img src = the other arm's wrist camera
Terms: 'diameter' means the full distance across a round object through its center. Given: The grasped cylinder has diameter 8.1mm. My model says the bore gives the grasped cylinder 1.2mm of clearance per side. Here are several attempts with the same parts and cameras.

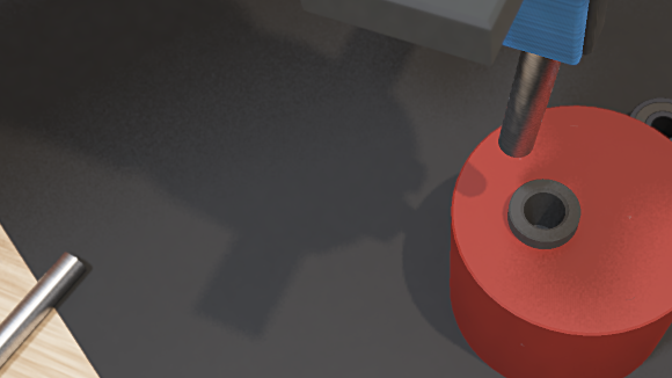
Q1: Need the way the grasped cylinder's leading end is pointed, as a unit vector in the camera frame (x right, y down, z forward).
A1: [-0.07, 0.44, 0.89]
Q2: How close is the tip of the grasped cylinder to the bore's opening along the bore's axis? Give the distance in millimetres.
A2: 24.9 mm

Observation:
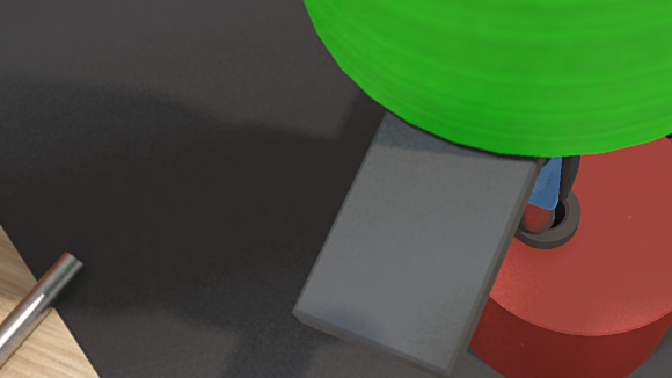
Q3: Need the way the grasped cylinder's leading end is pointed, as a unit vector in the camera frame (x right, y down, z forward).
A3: [0.12, 0.30, 0.95]
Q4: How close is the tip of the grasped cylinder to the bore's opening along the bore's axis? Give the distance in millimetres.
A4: 2.0 mm

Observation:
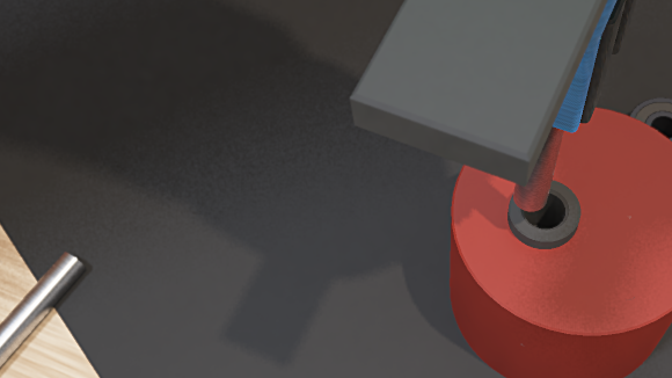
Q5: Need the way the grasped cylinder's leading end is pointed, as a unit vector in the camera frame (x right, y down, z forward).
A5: [-0.01, 0.48, 0.88]
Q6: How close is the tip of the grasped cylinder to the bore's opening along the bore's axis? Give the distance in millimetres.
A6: 11.2 mm

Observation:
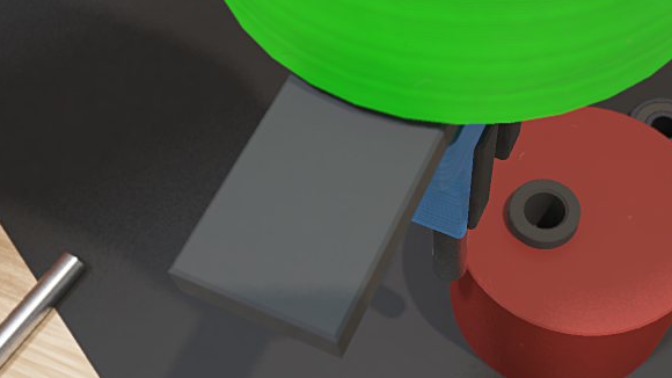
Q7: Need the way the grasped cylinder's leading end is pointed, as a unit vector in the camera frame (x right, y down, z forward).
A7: [0.02, 0.43, 0.90]
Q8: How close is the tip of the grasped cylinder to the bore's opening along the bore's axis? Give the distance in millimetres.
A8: 1.1 mm
